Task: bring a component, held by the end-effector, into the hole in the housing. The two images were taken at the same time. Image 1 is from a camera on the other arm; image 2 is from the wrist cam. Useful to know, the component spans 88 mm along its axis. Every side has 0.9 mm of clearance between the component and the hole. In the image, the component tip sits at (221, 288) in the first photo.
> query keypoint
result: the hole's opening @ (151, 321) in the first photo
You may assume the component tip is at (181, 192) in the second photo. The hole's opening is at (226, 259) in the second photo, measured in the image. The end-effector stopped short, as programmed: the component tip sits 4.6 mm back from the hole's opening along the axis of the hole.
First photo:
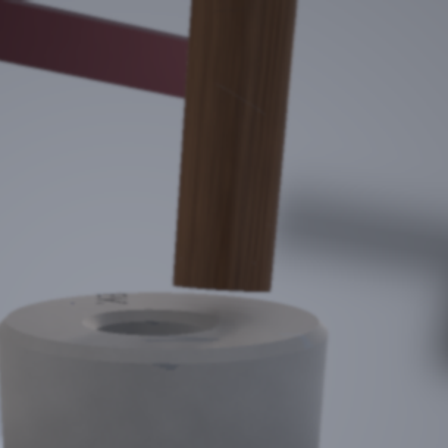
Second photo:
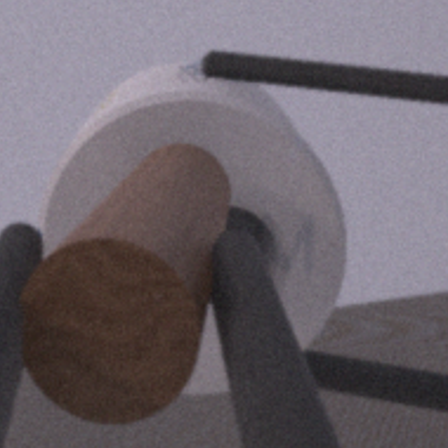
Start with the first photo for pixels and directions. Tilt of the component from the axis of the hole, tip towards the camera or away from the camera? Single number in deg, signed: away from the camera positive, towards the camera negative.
-5

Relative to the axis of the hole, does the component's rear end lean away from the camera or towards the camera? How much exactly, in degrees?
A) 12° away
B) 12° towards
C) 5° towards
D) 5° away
D

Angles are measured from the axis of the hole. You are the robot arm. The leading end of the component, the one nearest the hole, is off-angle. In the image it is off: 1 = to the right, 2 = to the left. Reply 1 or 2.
2

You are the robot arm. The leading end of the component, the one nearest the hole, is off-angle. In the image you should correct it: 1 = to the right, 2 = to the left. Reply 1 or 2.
1

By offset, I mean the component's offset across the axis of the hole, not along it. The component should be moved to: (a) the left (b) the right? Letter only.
a

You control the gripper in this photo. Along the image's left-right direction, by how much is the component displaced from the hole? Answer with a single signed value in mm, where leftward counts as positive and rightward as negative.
-12.8 mm

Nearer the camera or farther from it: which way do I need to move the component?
Nearer the camera.

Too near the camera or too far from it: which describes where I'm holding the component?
Too far from it.

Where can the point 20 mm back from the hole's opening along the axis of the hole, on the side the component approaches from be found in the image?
(152, 206)

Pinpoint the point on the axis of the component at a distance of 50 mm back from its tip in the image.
(243, 9)

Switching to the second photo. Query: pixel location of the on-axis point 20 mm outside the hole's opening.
(230, 292)

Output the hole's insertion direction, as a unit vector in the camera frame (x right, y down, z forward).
[0.12, -0.06, 0.99]

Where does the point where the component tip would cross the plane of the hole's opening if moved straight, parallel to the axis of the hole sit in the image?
(181, 186)

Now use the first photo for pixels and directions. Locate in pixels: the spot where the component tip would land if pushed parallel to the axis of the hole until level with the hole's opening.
(220, 311)

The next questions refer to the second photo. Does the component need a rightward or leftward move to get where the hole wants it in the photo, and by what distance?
Rightward, 8.9 mm

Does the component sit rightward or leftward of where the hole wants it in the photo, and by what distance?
Leftward, 8.9 mm

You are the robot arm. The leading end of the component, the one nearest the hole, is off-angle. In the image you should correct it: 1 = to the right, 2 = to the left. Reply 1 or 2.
2

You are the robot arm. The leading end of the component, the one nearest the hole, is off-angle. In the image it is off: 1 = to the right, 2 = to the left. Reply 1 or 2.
1
